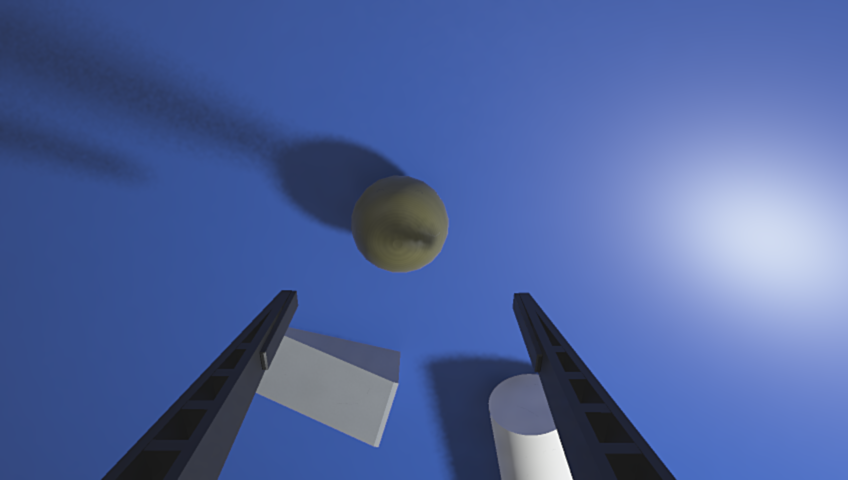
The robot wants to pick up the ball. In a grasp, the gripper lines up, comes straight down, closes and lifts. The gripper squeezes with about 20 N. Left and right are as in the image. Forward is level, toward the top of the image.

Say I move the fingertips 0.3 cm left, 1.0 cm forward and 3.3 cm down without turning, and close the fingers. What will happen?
It's held firmly, and lifts cleanly.

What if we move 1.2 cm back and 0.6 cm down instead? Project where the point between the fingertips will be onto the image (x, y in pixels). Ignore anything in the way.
(406, 323)

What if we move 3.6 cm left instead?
(281, 299)
